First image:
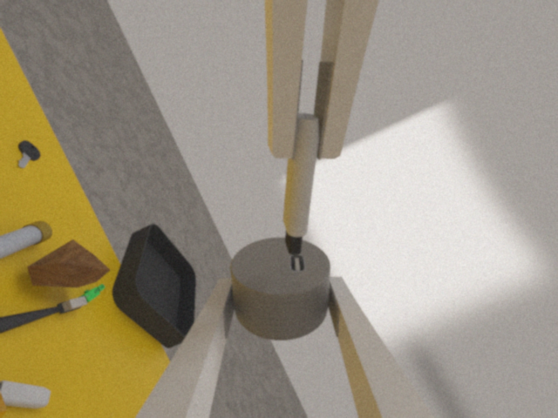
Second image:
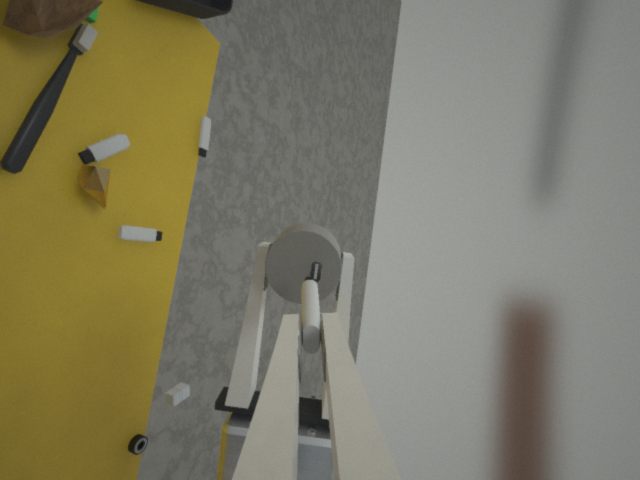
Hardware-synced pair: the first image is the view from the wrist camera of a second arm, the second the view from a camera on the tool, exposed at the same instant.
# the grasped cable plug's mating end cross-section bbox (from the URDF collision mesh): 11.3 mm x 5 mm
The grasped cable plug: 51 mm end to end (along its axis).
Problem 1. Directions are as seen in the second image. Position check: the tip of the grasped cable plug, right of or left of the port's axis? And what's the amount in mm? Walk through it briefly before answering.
Tip at x=309, y=286, port at x=315, y=272
Gap along the axis ≈ 10.8 mm
Pushed straight in, it lands at x=310, y=279
Its miss has a component of 4.0 px left
Scale that way ≈ 1.78 px/mm
Offset = 4.0 / 1.78 = 2.2 mm
Answer: 2.2 mm left
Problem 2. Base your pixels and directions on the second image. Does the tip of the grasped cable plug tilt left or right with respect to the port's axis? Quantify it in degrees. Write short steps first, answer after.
Tip at x=309, y=286
50 mm back along its center line: x=311, y=338
If it were straight, that would be at x=301, y=332
The difference has a component of 10.2 px right
At about 2.58 px/mm, that's 10.2 / 2.58 = 4.0 mm
Its back end leans asin(4.0 / 50) = 5° that way, so its tip points left
Answer: 5 deg left
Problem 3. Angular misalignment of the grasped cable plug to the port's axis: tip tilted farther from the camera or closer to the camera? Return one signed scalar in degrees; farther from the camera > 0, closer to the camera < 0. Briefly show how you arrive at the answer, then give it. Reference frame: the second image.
If it were straight, the grasped cable plug would be seen about 21° from end-on
It's seen about 24° from end-on
Its back end leans 24 - 21 = 3° farther from the camera, so its tip points closer to the camera
Answer: -3
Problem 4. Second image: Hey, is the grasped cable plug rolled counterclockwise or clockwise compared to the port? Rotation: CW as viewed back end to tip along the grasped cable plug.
counterclockwise
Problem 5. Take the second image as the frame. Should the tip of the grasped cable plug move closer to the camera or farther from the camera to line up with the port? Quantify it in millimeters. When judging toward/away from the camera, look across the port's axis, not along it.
4.6 mm closer
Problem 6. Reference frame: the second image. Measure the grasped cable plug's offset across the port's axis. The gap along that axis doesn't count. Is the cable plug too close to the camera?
No.
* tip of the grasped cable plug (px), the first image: x=292, y=246
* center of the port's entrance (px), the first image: x=297, y=262
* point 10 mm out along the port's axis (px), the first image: x=297, y=242
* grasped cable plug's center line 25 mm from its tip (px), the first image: x=298, y=189
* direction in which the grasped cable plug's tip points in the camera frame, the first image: [-0.06, 0.89, 0.46]
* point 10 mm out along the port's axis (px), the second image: x=315, y=278
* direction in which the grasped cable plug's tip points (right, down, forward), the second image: [-0.04, -0.29, 0.96]
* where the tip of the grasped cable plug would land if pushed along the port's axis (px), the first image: x=292, y=269
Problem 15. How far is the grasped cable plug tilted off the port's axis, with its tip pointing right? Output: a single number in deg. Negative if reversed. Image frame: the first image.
-5
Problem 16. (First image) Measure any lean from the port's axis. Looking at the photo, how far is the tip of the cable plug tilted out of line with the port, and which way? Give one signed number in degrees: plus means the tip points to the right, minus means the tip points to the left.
-5°
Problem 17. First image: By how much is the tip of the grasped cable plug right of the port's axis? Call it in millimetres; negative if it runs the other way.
-2.1
